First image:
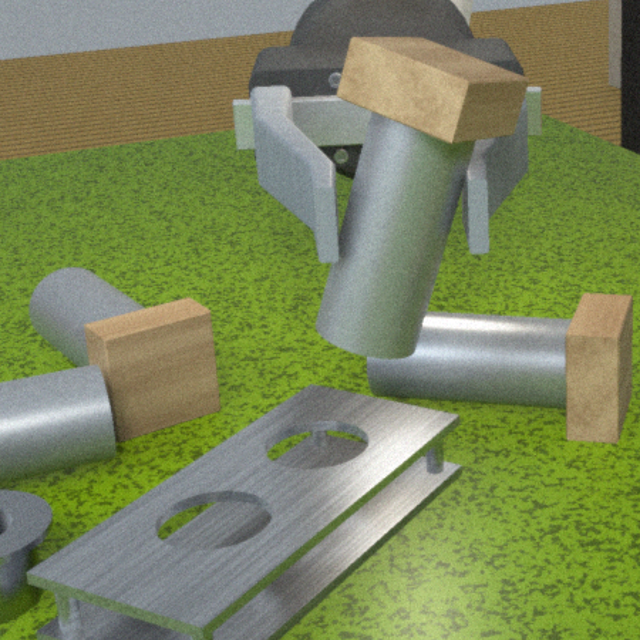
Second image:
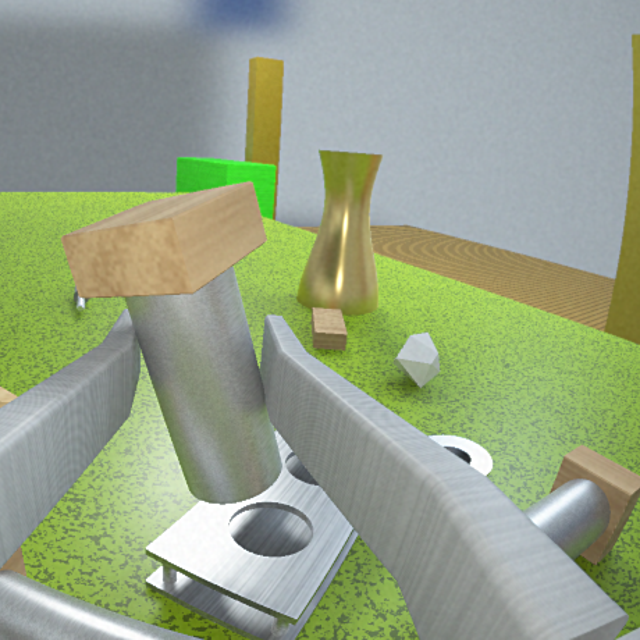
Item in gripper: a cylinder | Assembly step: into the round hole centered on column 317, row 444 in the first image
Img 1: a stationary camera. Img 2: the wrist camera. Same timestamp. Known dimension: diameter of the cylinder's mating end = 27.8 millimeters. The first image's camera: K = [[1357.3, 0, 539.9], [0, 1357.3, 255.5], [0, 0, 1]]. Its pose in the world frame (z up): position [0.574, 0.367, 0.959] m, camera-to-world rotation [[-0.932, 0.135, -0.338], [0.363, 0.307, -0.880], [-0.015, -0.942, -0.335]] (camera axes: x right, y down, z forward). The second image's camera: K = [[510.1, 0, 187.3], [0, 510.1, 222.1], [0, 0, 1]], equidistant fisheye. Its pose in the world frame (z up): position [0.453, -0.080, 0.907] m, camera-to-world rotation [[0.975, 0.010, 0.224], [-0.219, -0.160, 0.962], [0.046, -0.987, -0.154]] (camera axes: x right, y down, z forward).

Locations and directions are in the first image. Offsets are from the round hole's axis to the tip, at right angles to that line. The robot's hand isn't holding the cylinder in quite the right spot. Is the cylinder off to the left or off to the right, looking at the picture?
It's off to the right.
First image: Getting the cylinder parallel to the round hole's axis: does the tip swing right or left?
Right
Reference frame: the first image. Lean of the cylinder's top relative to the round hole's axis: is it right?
Yes
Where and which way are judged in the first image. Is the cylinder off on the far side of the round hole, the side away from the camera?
Yes
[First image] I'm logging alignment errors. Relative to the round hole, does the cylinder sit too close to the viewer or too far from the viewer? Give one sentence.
It sits too far from the viewer.
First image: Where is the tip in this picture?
(366, 336)
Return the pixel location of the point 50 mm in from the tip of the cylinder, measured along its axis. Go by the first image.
(414, 163)
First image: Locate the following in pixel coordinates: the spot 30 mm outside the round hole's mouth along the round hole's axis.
(309, 342)
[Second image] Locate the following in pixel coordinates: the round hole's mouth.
(271, 527)
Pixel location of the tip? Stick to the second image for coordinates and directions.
(234, 472)
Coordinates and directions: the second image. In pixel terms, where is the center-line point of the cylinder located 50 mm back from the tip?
(188, 317)
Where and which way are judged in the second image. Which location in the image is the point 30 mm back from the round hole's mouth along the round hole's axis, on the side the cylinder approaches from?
(283, 456)
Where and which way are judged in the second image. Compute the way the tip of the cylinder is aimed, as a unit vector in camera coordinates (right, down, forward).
[0.26, 0.95, 0.15]
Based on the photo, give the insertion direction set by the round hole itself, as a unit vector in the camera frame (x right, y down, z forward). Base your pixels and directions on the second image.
[-0.05, 0.99, 0.15]
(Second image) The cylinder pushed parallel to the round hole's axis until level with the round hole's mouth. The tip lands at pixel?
(226, 540)
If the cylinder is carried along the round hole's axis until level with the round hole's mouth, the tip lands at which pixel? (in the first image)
(371, 430)
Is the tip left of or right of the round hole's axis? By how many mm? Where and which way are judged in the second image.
Left, 13.6 mm
